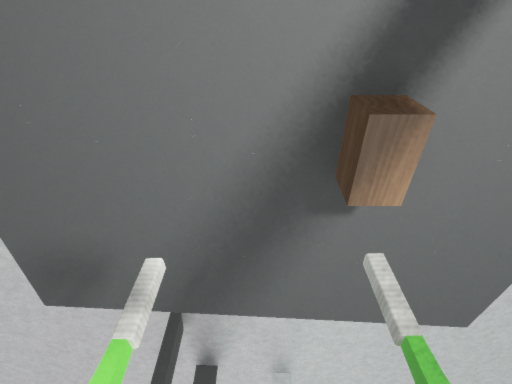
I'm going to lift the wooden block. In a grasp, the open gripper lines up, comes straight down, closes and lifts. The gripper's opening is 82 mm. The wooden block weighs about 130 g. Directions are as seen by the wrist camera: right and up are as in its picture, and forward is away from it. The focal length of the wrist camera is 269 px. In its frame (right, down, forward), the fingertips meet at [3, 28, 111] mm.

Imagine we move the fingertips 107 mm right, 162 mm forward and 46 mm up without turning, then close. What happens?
It's held firmly, and lifts cleanly.

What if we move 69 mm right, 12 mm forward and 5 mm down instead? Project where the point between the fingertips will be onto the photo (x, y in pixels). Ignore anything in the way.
[413, 264]
